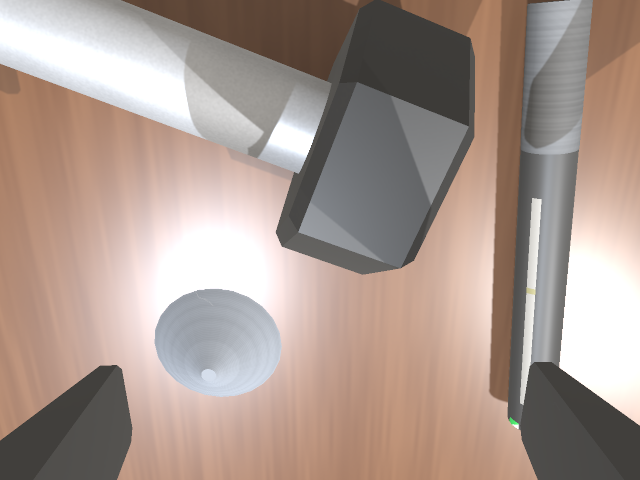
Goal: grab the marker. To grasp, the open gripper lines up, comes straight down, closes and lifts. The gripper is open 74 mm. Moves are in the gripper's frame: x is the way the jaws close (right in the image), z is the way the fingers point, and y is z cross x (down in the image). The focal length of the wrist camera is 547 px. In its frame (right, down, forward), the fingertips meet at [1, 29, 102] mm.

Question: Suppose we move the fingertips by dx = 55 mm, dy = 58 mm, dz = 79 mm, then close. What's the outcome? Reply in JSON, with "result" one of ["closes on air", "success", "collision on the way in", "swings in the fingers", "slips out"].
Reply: {"result": "success"}

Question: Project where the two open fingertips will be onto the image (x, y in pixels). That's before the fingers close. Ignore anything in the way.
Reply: [376, 388] and [582, 387]

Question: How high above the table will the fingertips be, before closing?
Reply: 7 mm
